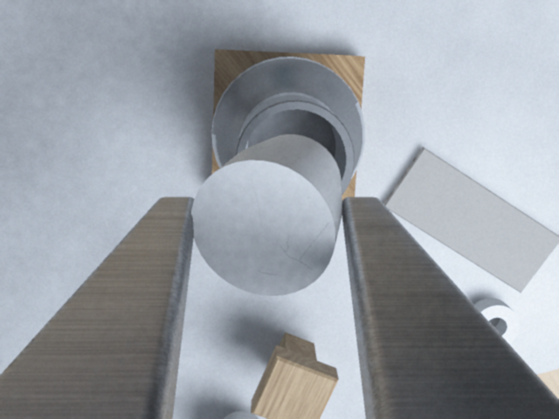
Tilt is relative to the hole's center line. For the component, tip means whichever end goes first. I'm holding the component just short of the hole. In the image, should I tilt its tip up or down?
Down
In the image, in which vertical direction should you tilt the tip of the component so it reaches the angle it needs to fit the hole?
Down
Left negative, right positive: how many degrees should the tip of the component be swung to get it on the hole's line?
-15°
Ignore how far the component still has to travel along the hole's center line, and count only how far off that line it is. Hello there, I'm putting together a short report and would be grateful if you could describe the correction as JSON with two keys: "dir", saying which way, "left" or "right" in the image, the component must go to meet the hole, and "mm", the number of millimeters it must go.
{"dir": "right", "mm": 1}
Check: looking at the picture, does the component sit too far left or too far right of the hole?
Too far left
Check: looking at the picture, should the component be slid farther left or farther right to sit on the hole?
Farther right
